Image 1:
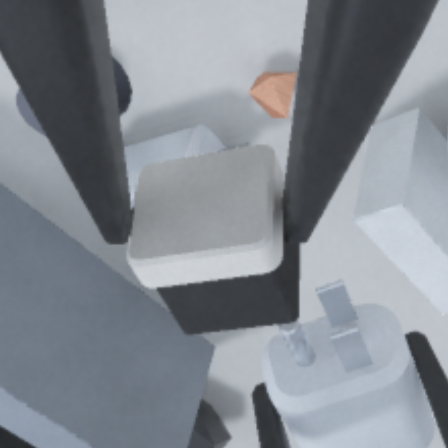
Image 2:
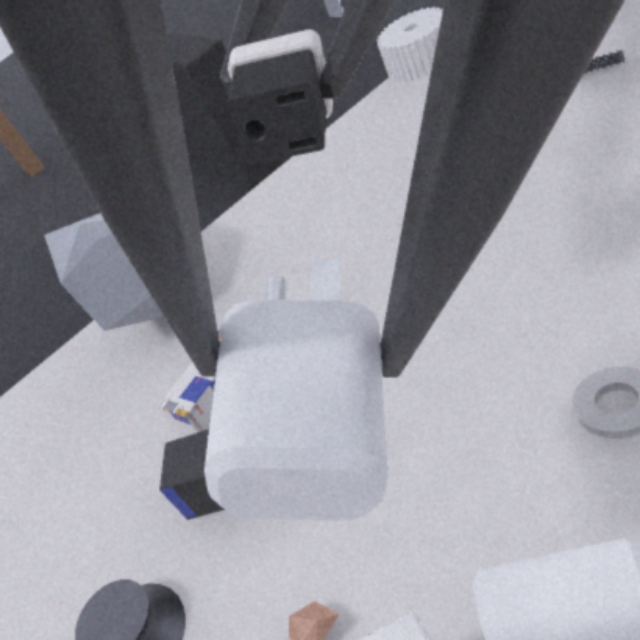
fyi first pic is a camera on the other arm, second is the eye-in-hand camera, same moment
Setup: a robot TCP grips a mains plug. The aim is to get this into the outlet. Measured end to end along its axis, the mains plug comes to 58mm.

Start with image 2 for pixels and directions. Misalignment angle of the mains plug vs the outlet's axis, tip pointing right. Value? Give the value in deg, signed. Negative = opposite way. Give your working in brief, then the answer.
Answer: Tip at (302, 282)
50 mm back along its center line: (296, 460)
If it were straight, that would be at (290, 461)
The difference has a component of 5.4 px right
At about 5.22 px/mm, that's 5.4 / 5.22 = 1.0 mm
Its back end leans asin(1.0 / 50) = 1° that way, so its tip points left
Final answer: -1

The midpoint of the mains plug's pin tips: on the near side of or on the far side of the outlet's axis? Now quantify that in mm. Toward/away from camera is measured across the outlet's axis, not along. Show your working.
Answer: Image 2: tip at (302, 282), outlet at (276, 126)
Image 1: tip at (313, 315), outlet at (241, 284)
Let g be the gap along the axis, d the offset away from image 2's camera, and s the offset to the right in image 2
s ≈ 9.3 mm
In image 2 it looks 33.4 mm out along the axis: 0.53 g + 0.85 d - 0.04 s = 33.4
In image 1 it looks 13.0 mm out along the axis: 0.62 g - 0.78 d + 0.08 s = 13.0
Solving: g = 39.1 mm, d = 15.4 mm
Final answer: 15.4 mm to the far side

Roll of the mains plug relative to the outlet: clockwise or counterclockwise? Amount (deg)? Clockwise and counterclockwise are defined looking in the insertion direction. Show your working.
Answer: Across its tip, its midline runs from (267, 281) to (337, 282)
Matched to the outlet, that would run from (268, 287) to (336, 276)
So it's rolled about 14° clockwise
Final answer: 14° clockwise

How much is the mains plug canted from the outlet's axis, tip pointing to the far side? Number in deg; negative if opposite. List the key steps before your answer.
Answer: If it were straight, the mains plug would be seen about 43° from end-on
It's seen about 43° from end-on
Its back end leans 43 - 43 = 0°
Final answer: 0
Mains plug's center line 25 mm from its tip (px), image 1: (340, 371)
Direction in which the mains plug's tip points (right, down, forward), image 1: [-0.35, -0.56, -0.75]
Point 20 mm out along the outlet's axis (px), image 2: (271, 174)
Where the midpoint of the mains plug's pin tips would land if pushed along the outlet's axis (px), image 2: (308, 181)
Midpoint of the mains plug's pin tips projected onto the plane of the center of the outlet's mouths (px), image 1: (266, 204)

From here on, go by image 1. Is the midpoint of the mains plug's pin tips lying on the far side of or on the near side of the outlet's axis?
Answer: Far side

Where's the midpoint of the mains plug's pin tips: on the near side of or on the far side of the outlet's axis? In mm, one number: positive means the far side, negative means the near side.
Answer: 14.9
